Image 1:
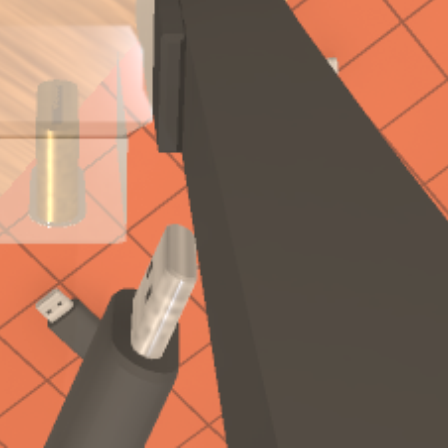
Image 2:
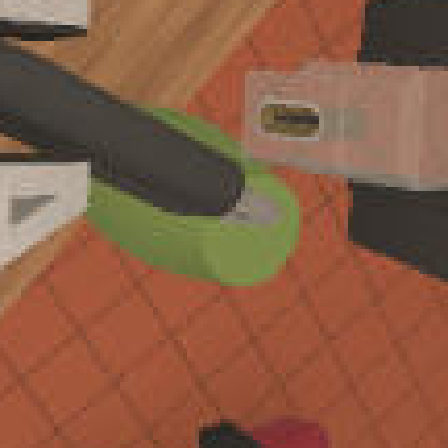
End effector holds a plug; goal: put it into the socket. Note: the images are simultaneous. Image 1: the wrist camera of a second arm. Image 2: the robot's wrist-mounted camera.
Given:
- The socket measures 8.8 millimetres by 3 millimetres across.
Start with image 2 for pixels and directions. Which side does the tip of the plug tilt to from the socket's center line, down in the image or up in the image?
Down
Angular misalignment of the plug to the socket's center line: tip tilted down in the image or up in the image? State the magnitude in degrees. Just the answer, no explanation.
Down, 21.4°
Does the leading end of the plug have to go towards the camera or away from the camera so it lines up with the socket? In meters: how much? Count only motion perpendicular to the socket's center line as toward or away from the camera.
Towards, 0.0006 m
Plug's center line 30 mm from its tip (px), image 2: (14, 93)
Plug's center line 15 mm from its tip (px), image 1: (105, 416)
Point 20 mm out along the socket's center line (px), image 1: (57, 427)
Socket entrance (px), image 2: (289, 120)
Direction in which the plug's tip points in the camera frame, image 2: [0.70, 0.37, 0.61]
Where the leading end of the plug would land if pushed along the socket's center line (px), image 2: (286, 212)
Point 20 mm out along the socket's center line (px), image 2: (125, 116)
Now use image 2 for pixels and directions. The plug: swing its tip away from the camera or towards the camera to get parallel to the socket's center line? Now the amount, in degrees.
Towards, 4.0°
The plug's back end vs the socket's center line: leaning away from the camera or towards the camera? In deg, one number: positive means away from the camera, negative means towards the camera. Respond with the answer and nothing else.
-4.0
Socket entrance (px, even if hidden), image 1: (57, 192)
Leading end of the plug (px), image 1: (182, 249)
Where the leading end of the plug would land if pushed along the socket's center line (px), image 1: (183, 195)
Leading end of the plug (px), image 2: (252, 213)
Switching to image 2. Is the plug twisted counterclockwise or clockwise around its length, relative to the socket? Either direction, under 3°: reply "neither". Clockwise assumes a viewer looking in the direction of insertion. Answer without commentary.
Counterclockwise
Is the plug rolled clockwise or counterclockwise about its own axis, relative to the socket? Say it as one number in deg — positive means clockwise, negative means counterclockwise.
-5.8
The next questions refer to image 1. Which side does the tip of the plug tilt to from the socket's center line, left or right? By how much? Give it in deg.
Right, 21.6°
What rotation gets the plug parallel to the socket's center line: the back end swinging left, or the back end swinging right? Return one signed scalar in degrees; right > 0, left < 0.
21.6
